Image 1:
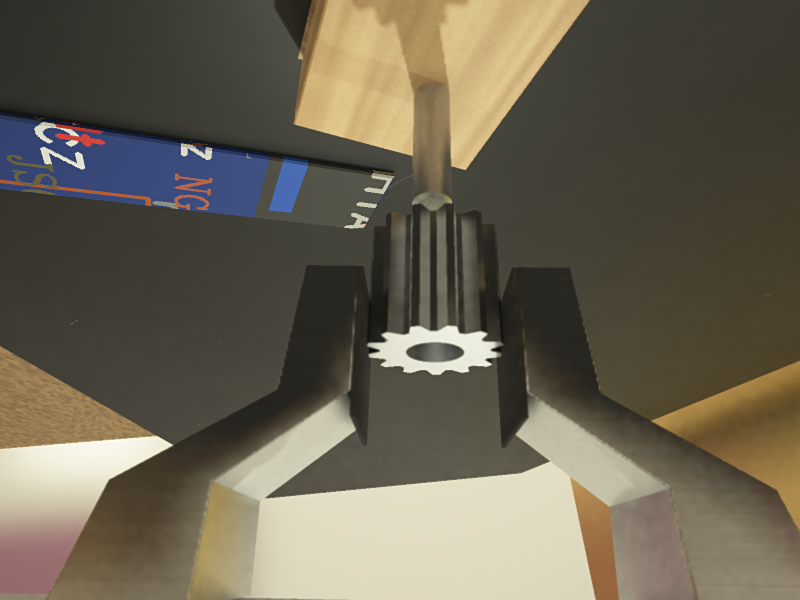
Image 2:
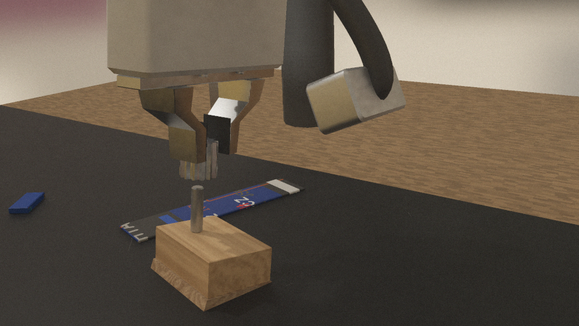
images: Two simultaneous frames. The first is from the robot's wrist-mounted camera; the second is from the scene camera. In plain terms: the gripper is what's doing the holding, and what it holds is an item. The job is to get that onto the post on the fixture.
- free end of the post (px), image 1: (432, 207)
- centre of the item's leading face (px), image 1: (434, 239)
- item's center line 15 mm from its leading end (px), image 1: (434, 316)
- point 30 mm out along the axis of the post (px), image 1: (432, 362)
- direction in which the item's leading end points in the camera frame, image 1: [0.02, -0.90, 0.44]
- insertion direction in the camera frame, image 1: [0.02, -0.90, 0.44]
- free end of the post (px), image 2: (197, 186)
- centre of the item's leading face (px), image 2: (198, 175)
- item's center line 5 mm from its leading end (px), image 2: (198, 167)
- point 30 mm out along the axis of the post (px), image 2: (199, 137)
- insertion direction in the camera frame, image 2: [-0.06, 0.97, 0.24]
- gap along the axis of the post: 7.1 mm
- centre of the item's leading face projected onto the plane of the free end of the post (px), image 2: (197, 187)
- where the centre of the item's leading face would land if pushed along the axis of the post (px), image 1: (434, 206)
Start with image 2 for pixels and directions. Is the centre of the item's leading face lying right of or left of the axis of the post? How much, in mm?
0.1 mm right
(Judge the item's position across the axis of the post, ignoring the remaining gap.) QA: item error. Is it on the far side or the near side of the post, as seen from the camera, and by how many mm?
Near side, 0.6 mm
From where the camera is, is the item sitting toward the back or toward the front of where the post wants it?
front
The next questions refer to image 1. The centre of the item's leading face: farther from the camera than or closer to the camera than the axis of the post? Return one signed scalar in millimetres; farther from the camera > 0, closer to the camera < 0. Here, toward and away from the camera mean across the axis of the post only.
-0.5
